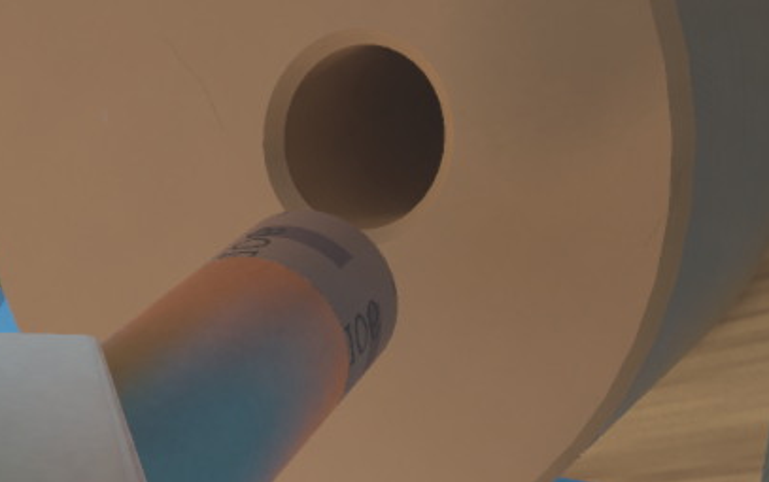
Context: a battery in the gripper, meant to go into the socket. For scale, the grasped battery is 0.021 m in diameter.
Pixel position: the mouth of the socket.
(351, 143)

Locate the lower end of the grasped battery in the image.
(308, 298)

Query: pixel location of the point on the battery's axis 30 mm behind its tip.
(184, 416)

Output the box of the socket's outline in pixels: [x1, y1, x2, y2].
[275, 46, 436, 232]

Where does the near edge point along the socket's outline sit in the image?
(431, 104)

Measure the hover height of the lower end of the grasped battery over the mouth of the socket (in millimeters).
20.2 mm

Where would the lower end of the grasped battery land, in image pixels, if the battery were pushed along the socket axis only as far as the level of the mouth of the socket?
(395, 255)

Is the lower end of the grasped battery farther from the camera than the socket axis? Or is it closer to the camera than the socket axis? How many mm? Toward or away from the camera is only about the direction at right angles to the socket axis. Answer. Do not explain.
Closer, 0.6 mm

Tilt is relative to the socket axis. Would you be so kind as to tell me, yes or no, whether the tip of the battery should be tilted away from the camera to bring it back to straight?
No

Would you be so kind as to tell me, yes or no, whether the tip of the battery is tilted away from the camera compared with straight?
Yes

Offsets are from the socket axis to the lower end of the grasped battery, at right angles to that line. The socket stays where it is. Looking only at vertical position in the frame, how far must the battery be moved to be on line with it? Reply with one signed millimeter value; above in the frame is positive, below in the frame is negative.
+15.0 mm

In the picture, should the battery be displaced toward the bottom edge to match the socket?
No

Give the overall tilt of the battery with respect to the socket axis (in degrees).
11 deg
